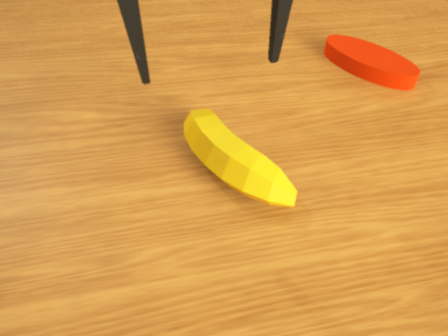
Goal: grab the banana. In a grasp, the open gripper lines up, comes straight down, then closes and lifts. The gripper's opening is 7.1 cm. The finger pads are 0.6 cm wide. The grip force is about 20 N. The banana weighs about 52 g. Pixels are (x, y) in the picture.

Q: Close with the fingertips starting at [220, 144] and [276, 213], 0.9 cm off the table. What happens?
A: A finger hits the banana on the way in.
